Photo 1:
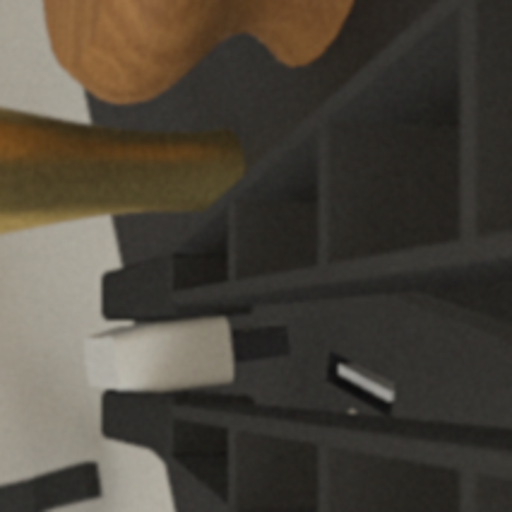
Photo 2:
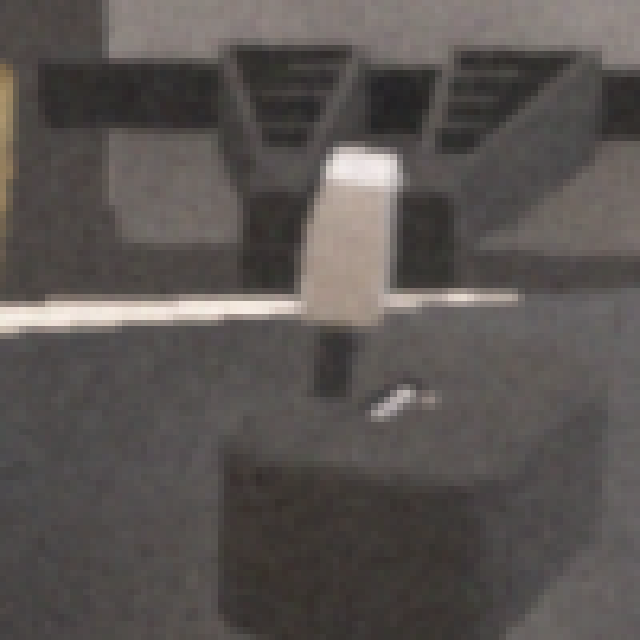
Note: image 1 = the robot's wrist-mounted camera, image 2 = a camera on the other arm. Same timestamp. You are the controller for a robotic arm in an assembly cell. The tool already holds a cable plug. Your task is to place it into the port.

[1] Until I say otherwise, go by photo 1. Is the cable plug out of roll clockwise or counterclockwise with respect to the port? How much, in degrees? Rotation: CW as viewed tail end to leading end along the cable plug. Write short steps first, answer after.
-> Across its leading end, its midline runs from (263,326) to (266,355)
Matched to the port, that would run from (264,327) to (264,354)
So it's rolled about 15° counterclockwise
Answer: counterclockwise, 15°
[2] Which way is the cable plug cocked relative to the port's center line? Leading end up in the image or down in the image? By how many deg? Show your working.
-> Leading end at (264,340)
20 mm back along its center line: (146,356)
If it were straight, that would be at (146,345)
The difference has a component of 11.2 px down in the image
At about 6.4 px/mm, that's 11.2 / 6.4 = 1.7 mm
Its tail end leans asin(1.7 / 20) = 5° that way, so its leading end points up in the image
Answer: up, 5°
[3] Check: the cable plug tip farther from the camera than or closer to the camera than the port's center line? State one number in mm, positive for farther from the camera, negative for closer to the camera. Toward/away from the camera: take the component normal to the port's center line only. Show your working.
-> Photo 1: leading end at (264,340), port at (358,382)
Photo 2: leading end at (335,379), port at (392,397)
Let g be the gap along the axis, d the offset away from photo 1's camera, and s the offset downward in photo 1
s ≈ -6.9 mm
In photo 1 it looks 13.8 mm out along the axis: 0.86 g + 0.52 d + 0.01 s = 13.8
In photo 2 it looks 2.0 mm out along the axis: 0.96 g - 0.27 d - 0.01 s = 2.0
Solving: g = 6.5 mm, d = 15.9 mm
Answer: 15.9
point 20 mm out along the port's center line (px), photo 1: (231,388)
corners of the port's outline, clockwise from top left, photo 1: (329,350), (394,384), (390,418), (325,380)
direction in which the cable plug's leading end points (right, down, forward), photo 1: [0.97, -0.13, 0.19]
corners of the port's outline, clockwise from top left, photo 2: (352,411), (397,379), (430,384), (387,416)
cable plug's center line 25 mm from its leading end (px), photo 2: (359,187)
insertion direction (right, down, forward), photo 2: [-0.05, 0.92, 0.38]
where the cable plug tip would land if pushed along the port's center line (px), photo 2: (334,428)
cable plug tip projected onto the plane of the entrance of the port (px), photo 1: (302,339)
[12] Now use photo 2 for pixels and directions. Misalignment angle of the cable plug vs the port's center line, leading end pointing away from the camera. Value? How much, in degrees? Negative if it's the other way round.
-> 2
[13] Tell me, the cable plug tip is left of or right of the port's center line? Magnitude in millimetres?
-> left, 7.6 mm
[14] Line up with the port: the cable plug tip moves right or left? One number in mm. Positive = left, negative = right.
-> -7.6
